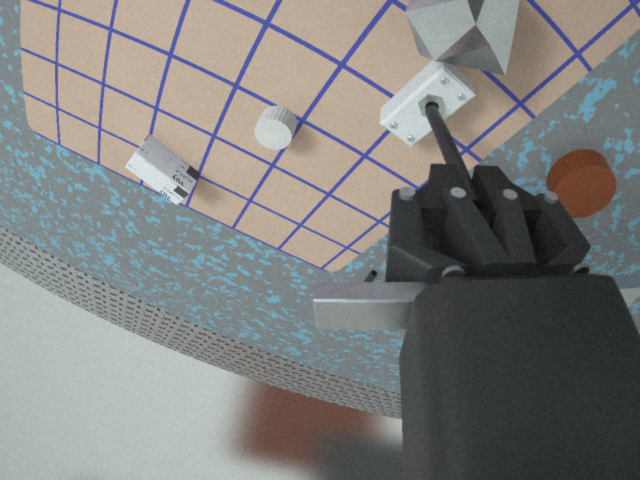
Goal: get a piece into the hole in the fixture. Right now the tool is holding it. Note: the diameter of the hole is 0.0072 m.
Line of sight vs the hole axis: 31°
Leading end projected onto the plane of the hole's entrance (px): [430, 102]
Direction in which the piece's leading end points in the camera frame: [0.06, -0.70, 0.71]
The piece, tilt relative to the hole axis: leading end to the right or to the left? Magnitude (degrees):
Left, 8°
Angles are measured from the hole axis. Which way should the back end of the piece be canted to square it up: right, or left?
It should be canted left.
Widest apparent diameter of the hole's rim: 14 px
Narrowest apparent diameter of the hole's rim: 12 px
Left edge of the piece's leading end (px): [424, 112]
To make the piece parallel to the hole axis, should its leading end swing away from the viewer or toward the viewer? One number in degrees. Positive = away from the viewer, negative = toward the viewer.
-6
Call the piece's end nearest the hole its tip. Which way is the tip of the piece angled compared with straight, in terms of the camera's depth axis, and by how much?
Away from the camera, 6°
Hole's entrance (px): [432, 107]
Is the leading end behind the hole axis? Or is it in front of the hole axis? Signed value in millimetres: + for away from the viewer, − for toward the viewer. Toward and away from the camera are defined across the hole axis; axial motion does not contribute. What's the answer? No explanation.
-2.9
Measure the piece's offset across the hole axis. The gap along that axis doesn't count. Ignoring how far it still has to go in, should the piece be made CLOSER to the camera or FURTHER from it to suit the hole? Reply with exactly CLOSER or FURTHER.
FURTHER
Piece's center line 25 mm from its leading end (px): [442, 135]
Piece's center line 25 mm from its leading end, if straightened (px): [435, 142]
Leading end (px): [431, 111]
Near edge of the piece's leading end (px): [430, 105]
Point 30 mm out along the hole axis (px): [436, 142]
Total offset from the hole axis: 2.9 mm
